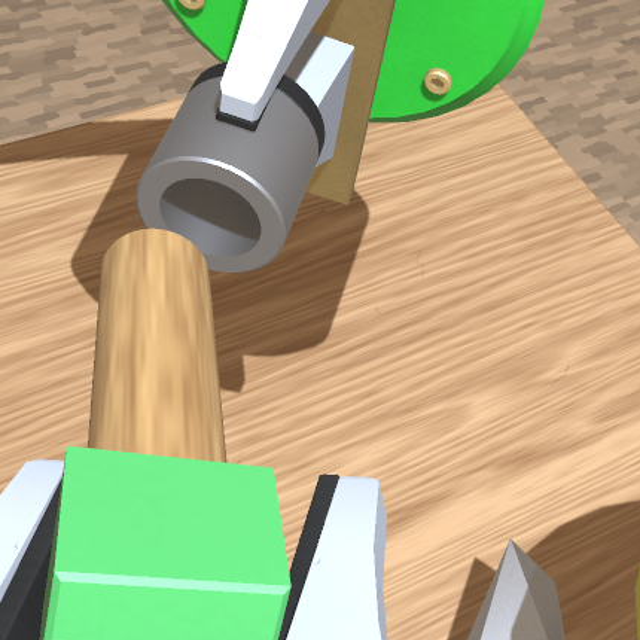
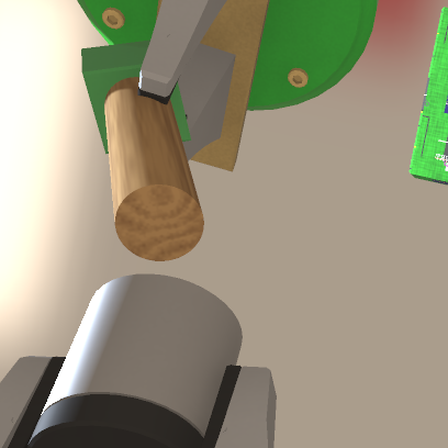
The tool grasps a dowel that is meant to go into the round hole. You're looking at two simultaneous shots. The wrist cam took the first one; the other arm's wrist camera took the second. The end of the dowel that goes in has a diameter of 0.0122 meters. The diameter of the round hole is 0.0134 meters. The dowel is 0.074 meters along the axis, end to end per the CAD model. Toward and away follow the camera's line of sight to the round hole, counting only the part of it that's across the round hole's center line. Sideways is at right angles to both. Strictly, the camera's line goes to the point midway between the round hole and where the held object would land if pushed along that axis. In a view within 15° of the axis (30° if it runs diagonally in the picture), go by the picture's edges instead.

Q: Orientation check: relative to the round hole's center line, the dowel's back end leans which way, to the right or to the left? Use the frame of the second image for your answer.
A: Left
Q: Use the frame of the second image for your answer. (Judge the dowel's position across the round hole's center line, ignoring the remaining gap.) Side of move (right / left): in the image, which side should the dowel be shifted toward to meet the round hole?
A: Right
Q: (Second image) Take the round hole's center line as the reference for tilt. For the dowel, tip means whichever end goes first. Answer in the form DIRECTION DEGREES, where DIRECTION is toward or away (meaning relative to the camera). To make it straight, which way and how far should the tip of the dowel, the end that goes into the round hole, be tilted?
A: away 23.8
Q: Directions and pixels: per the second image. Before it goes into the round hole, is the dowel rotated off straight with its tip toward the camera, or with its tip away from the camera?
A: It's rotated with its tip toward the camera.
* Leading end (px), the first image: [156, 275]
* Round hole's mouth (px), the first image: [210, 218]
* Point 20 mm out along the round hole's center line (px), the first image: [163, 317]
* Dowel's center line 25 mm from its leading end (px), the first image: [157, 369]
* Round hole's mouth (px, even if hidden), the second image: [168, 324]
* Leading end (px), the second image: [160, 223]
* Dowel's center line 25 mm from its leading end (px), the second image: [149, 164]
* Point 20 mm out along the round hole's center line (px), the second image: [202, 226]
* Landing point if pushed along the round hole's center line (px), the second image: [124, 314]
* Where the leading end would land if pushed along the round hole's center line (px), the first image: [201, 184]
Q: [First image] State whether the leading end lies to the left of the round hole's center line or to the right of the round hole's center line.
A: Left
